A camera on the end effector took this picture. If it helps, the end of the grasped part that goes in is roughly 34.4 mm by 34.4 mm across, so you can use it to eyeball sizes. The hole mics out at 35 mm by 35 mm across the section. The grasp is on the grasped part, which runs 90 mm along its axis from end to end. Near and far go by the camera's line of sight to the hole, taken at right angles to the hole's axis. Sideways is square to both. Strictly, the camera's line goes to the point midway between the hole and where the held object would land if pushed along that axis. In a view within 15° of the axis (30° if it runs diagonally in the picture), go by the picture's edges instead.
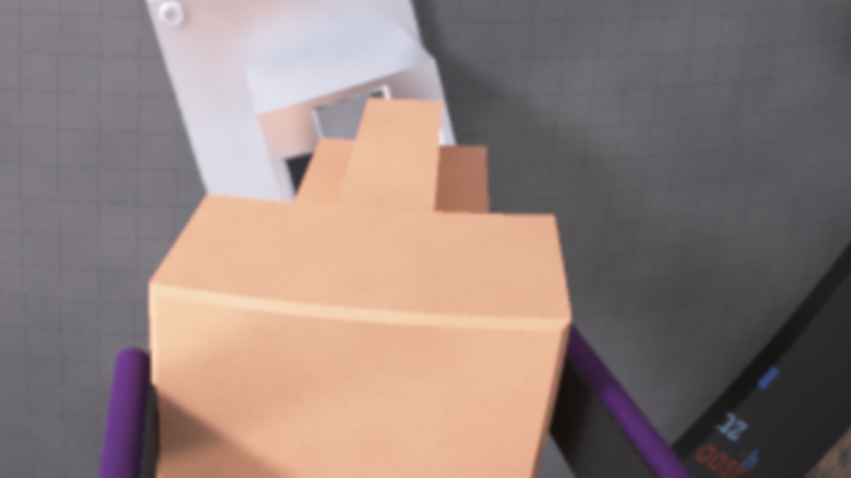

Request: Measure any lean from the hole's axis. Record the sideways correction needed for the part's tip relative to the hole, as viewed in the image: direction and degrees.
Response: Left, 16°
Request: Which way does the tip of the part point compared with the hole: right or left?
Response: Right
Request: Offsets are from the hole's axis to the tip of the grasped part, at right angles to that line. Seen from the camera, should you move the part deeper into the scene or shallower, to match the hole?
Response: Deeper
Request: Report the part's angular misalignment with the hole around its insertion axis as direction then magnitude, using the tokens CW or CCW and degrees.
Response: CW 16
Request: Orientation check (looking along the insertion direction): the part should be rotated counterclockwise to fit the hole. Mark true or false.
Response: True
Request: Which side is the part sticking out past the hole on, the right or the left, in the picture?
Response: right
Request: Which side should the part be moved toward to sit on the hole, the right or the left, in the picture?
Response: left
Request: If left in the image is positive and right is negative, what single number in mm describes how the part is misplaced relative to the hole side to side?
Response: -5 mm
